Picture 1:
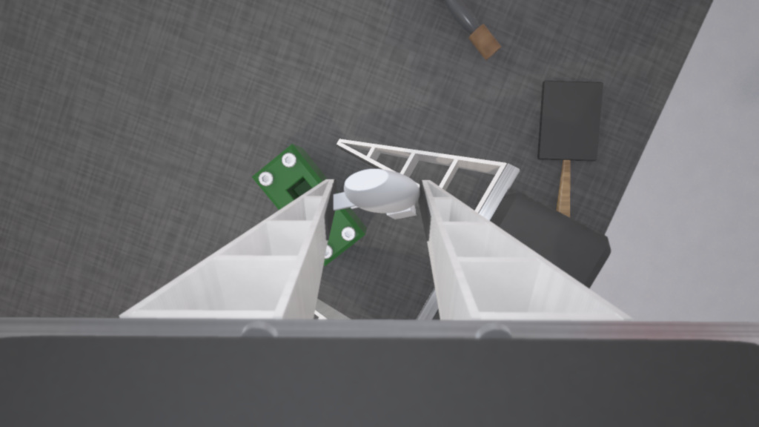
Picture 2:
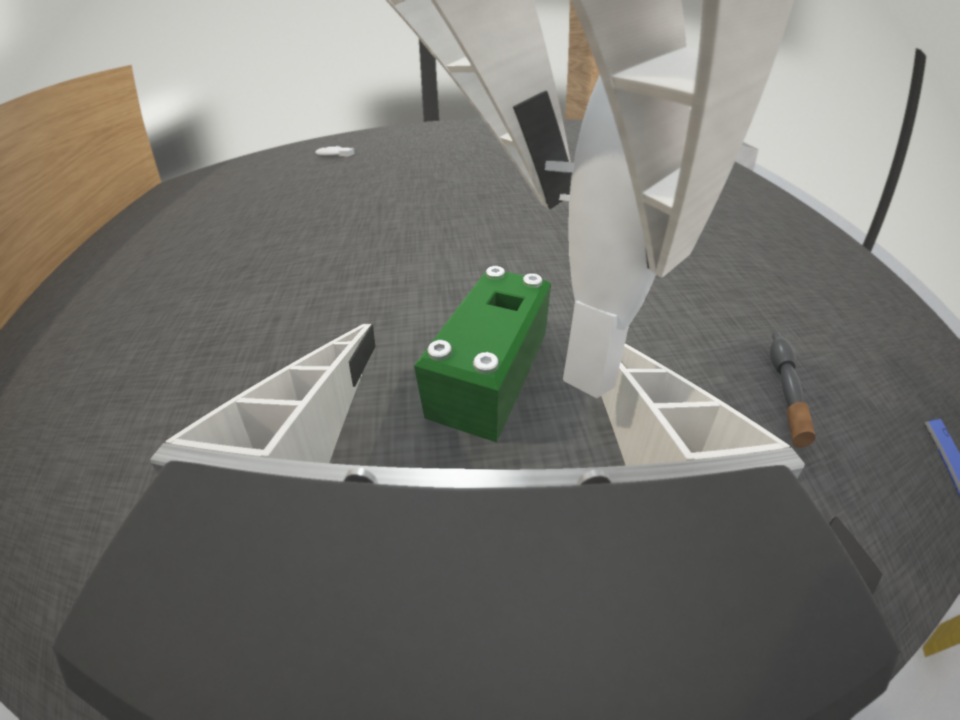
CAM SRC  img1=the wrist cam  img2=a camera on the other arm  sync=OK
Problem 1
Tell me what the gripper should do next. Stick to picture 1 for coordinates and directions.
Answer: Swing the held insert's rear end 13° right and 12° down in the image, pivoting on its tip. Turn it 27° counterclockwise, as seen from its rear end. Move the held insert 4.8 cm left and 0.8 cm up in the image. Then guide it straight in.

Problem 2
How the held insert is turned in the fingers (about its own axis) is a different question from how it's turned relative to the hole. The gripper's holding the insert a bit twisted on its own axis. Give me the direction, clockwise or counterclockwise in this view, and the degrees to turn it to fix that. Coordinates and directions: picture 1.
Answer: Clockwise, 10°

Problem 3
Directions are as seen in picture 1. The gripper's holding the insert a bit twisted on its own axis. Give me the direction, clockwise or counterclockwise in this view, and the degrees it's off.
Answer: Counterclockwise, 10°

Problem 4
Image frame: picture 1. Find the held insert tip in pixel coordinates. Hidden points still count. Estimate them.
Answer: [404, 209]

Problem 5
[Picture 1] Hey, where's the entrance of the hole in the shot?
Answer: [299, 189]

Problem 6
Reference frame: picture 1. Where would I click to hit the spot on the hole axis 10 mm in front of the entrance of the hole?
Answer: [294, 190]

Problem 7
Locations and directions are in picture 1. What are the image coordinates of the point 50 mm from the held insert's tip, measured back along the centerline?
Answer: [379, 189]

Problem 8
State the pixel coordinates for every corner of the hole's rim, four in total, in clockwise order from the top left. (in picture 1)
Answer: [286, 190], [302, 176], [313, 189], [296, 203]

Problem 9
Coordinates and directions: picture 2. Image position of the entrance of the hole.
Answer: [505, 300]

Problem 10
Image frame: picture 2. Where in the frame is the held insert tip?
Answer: [588, 384]

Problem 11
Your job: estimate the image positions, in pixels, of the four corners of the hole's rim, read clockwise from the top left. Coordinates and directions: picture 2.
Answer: [495, 291], [524, 297], [517, 310], [487, 303]

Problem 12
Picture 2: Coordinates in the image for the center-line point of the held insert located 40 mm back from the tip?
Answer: [618, 200]

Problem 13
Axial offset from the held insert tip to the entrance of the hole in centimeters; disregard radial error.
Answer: 1.0 cm

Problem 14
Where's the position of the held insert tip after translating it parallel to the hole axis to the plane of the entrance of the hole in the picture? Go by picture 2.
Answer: [581, 411]

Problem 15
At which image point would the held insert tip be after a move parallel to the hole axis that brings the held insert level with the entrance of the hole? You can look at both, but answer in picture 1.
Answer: [403, 207]
